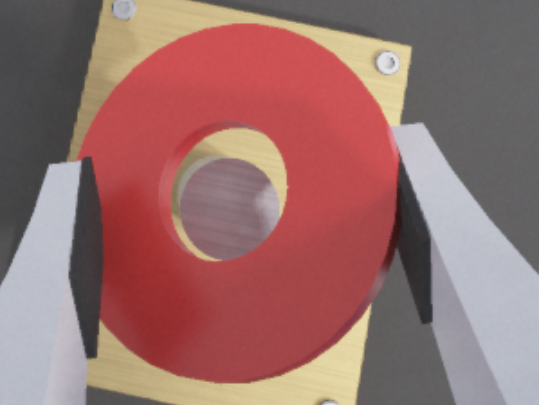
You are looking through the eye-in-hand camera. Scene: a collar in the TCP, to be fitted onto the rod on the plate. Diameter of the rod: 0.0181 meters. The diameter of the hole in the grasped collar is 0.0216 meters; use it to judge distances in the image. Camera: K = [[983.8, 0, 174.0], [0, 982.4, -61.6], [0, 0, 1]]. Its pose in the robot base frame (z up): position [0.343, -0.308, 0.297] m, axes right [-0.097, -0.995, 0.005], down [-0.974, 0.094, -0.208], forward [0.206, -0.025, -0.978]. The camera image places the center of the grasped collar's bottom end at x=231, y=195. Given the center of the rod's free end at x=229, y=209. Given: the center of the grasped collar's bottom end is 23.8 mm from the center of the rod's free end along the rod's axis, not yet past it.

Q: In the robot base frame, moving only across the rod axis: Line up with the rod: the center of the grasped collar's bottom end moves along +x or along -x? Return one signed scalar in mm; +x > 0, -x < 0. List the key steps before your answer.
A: Move right ≈ 1.0 mm, along [-0.10, -1.00, 0.00]
Move toward the bottom of the picture ≈ 3.6 mm, along [-1.00, 0.10, 0.00]
x: 1.0 × -0.1 + 3.6 × -1.0 = -3.7 mm
Final answer: -3.7

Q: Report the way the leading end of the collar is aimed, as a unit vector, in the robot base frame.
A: [-0.30, -0.41, -0.86]

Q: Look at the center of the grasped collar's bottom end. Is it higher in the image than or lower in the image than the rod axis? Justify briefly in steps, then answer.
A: Leading end at x=231, y=195, rod at x=229, y=209
Gap along the axis ≈ 23.8 mm
Pushed straight on, it lands at x=223, y=188
Its miss has a component of 20.3 px toward the top of the picture
Scale that way ≈ 5.69 px/mm
Offset = 20.3 / 5.69 = 3.6 mm
Final answer: higher

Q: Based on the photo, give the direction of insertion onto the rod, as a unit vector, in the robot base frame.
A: [0.00, 0.00, -1.00]

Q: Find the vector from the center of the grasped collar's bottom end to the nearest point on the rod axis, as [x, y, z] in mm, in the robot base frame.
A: [-3.6, -0.7, 0.0]

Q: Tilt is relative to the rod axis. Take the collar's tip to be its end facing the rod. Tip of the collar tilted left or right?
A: Right

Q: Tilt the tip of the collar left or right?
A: Left

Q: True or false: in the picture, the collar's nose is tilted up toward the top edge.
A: False

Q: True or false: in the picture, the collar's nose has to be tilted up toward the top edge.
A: True
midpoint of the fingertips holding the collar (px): x=238, y=178
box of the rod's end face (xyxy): [179, 158, 279, 261]
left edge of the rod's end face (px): x=179, y=209
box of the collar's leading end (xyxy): [82, 33, 403, 382]
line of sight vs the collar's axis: 26 degrees
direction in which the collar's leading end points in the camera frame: [0.43, 0.43, 0.79]
